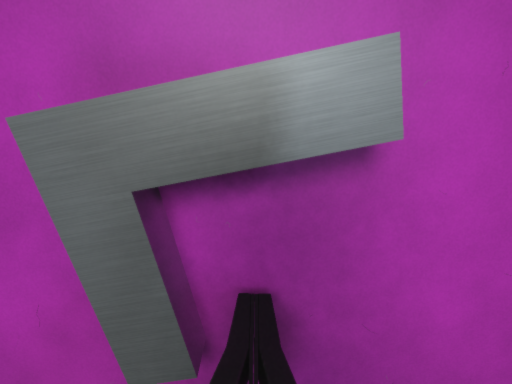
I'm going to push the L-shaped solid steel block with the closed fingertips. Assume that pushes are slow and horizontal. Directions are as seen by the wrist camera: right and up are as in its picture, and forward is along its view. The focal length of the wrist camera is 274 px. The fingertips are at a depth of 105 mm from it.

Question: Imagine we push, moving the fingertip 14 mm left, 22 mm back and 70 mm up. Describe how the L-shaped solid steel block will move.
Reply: It slides, and turns counterclockwise by about 10° (seen from above).

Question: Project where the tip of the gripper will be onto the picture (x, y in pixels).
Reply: (209, 106)

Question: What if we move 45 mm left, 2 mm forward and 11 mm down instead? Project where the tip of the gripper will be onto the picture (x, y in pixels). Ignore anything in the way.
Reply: (140, 332)
